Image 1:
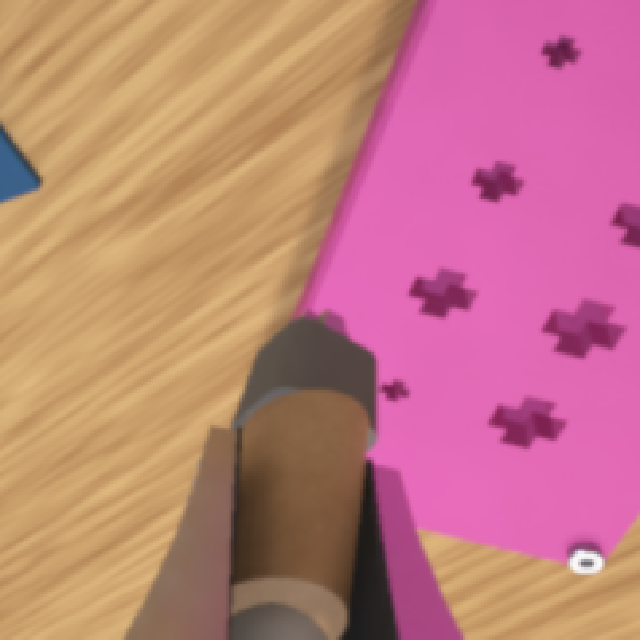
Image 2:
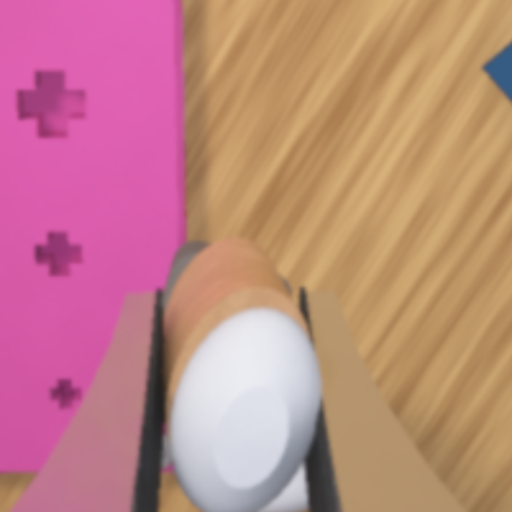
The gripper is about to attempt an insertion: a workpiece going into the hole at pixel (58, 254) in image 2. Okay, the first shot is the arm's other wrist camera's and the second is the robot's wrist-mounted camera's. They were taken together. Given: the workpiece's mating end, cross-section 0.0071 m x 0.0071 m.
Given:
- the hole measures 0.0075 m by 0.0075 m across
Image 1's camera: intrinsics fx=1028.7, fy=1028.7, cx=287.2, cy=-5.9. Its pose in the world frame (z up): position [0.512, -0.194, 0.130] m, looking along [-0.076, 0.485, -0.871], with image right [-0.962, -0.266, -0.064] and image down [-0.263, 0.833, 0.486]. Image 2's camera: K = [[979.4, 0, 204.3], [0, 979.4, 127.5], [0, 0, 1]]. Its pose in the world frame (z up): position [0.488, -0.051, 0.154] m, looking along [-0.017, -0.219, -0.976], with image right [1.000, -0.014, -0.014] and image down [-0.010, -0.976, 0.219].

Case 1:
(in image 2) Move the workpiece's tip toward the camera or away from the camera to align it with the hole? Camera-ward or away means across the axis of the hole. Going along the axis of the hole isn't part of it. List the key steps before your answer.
Image 2: tip at (211, 285), hole at (58, 254)
Image 1: tip at (322, 324), hole at (497, 182)
Let g be the gap along the axis, d the offset away from image 2's camera, and s the offset to the right in image 2
s ≈ 21.9 mm
In image 2 it looks -4.2 mm out along the axis: 0.37 g + 0.91 d - 0.17 s = -4.2
In image 1 it looks 14.4 mm out along the axis: 0.64 g - 0.55 d - 0.53 s = 14.4
Solving: g = 29.8 mm, d = -12.6 mm
Answer: Away
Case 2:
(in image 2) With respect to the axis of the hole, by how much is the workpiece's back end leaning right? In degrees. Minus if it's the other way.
3
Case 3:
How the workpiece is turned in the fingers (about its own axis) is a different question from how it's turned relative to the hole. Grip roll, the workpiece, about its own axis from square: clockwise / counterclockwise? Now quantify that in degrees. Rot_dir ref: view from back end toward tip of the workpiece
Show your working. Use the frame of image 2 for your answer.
Across its tip, its midline runs from (188, 279) to (233, 290)
Square in the fingers, that would run from (187, 285) to (234, 284)
So it's rolled about 17° clockwise
Answer: 17 degrees clockwise
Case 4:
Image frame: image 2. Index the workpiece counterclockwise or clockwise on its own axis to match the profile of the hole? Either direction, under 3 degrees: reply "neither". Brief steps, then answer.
Across its tip, its midline runs from (188, 279) to (233, 290)
Matched to the hole, that would run from (187, 285) to (234, 284)
So it's rolled about 17° clockwise
Answer: Counterclockwise
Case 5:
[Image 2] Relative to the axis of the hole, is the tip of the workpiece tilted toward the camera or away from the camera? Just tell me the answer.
Away
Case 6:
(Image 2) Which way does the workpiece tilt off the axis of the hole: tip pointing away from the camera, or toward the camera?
Away
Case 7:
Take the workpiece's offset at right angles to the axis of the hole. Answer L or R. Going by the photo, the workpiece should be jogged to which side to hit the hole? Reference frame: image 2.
L
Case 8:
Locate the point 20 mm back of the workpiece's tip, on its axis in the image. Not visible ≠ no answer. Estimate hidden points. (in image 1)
(296, 470)
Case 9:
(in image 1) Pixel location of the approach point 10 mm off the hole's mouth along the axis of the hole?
(505, 227)
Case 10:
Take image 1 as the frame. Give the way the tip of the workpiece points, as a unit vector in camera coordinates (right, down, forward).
[0.17, -0.55, 0.82]
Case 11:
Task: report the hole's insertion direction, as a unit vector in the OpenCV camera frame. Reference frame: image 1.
[0.06, -0.49, 0.87]
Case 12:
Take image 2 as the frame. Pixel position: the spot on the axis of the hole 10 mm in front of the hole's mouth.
(47, 277)
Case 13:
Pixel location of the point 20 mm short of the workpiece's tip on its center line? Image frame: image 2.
(224, 335)
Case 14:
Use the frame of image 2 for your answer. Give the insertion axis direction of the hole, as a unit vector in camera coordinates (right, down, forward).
[0.01, -0.22, 0.98]
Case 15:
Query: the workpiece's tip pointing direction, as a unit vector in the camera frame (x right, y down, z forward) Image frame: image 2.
[-0.07, -0.11, 0.99]
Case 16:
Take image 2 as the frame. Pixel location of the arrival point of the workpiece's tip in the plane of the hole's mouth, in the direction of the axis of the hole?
(212, 213)
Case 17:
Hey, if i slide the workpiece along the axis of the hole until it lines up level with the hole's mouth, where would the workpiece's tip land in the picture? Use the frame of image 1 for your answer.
(328, 174)
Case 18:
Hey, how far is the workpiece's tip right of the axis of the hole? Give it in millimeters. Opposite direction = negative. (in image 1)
-25.2
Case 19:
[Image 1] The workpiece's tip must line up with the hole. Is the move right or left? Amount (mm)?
25.2 mm right
